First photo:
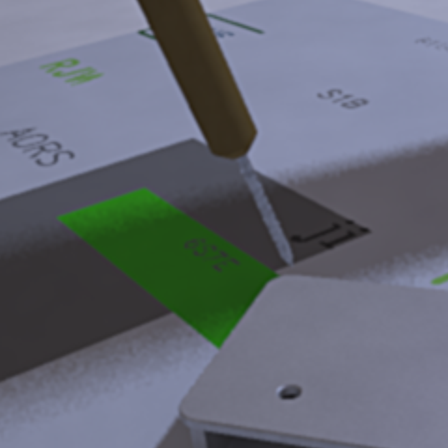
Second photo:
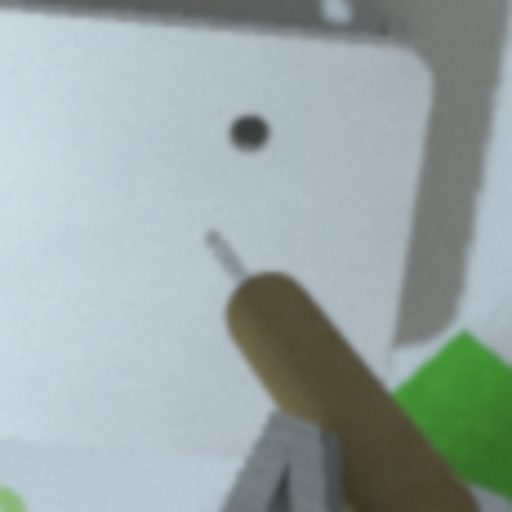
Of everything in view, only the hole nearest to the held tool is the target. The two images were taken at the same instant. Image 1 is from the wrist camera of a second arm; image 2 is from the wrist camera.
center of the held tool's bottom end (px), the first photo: (292, 266)
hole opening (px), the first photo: (289, 391)
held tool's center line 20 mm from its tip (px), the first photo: (246, 168)
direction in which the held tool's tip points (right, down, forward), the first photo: [0.35, 0.65, 0.67]
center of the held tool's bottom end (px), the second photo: (207, 230)
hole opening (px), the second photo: (250, 134)
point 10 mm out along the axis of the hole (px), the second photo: (250, 174)
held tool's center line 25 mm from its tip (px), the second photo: (268, 313)
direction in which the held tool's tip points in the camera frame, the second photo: [-0.24, -0.25, 0.94]
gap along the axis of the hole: 29.6 mm
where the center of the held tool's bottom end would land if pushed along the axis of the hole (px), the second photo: (211, 103)
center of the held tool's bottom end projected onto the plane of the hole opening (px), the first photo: (306, 405)

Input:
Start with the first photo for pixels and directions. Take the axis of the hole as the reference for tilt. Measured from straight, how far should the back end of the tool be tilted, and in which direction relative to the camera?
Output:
7°, away from the camera

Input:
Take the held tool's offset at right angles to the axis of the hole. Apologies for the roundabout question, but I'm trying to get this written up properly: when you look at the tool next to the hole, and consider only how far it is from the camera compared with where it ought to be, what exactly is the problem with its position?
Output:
It's too close to the camera

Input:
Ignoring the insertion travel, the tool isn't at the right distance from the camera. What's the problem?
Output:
It's too close to the camera.

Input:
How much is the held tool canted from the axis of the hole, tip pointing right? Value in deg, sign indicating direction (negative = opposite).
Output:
16

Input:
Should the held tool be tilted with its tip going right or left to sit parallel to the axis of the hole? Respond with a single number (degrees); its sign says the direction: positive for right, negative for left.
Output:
-16

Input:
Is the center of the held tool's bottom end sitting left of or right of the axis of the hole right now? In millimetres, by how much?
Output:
3.0 mm right
